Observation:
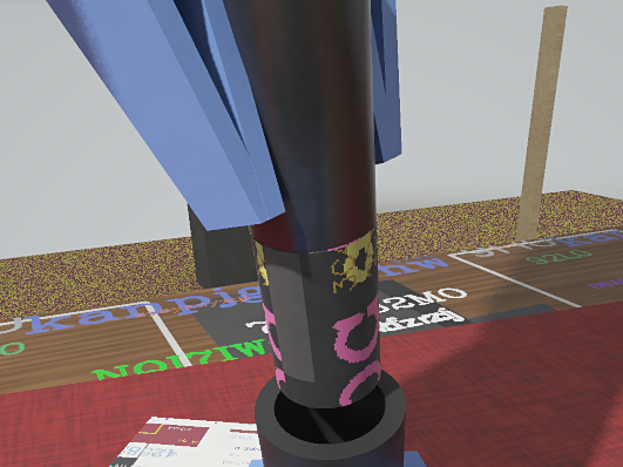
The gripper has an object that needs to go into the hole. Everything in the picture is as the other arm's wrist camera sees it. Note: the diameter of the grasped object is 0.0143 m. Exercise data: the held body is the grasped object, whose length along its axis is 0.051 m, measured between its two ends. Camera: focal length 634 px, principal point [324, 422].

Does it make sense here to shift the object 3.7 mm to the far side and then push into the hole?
No. That move goes the wrong way. Shift the object 3.7 mm to the near side. Then slide it straight in.

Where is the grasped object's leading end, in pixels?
[328, 374]

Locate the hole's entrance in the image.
[329, 404]

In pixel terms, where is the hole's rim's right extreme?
[385, 400]

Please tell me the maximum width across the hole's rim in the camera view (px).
112

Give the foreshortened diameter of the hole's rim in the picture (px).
75

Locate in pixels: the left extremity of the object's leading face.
[277, 378]

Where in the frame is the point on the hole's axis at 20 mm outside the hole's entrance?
[321, 273]

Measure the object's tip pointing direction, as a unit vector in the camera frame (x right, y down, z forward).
[0.08, 0.70, 0.71]

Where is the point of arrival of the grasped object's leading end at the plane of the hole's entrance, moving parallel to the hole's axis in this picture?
[329, 386]
